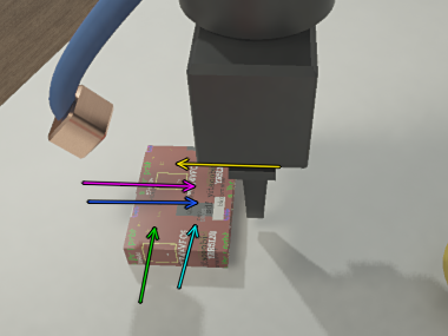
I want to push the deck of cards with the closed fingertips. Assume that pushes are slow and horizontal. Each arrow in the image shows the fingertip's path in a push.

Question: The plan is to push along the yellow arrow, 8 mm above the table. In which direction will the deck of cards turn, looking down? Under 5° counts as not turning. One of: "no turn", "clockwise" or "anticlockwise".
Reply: anticlockwise
